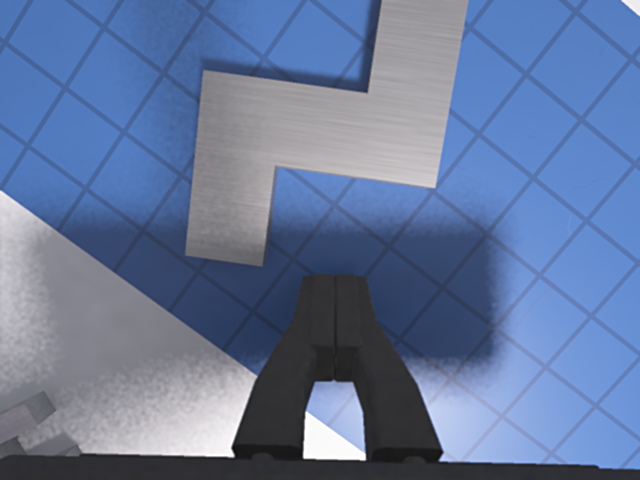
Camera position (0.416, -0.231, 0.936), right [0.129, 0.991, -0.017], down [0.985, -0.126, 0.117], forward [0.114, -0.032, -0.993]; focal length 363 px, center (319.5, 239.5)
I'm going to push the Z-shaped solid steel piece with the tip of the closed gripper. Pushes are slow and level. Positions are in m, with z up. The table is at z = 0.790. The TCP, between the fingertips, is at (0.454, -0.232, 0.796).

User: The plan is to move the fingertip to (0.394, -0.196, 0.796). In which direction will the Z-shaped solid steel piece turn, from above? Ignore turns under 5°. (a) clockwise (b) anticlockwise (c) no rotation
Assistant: b

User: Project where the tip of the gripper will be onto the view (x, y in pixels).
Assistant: (409, 124)

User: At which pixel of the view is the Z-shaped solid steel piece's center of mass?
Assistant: (321, 132)
